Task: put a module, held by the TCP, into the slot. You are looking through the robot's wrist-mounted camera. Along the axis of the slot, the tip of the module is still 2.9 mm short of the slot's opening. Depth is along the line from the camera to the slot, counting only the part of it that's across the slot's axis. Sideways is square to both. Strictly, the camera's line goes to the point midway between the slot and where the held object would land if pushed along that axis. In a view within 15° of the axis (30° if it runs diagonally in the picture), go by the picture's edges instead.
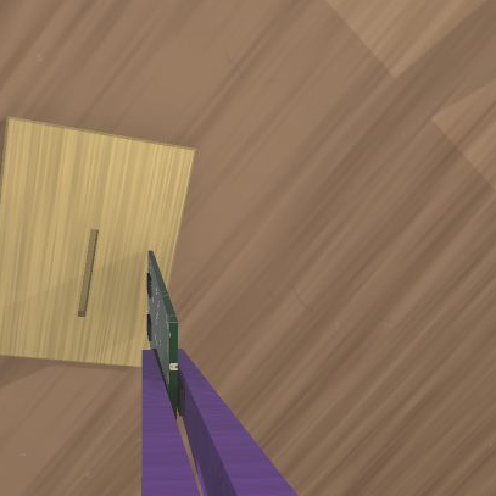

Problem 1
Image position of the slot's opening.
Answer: (87, 274)
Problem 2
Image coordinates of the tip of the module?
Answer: (150, 293)
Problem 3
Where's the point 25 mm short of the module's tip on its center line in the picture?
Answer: (156, 319)
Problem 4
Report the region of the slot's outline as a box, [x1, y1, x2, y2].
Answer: [77, 228, 98, 317]
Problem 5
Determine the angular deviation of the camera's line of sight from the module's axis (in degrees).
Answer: 18
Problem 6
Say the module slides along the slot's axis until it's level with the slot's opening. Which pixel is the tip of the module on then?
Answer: (148, 290)
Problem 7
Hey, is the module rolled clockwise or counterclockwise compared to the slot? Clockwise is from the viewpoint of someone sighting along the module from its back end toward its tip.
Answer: counterclockwise
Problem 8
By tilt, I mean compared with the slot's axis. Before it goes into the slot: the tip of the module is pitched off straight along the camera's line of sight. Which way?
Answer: Away from the lens
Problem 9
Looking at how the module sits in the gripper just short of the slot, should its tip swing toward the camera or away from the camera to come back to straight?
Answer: Its tip should swing 5° toward the camera.
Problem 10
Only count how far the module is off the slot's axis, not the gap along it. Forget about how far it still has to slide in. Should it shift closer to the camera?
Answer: Yes
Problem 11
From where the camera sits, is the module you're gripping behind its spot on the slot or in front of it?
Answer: Behind
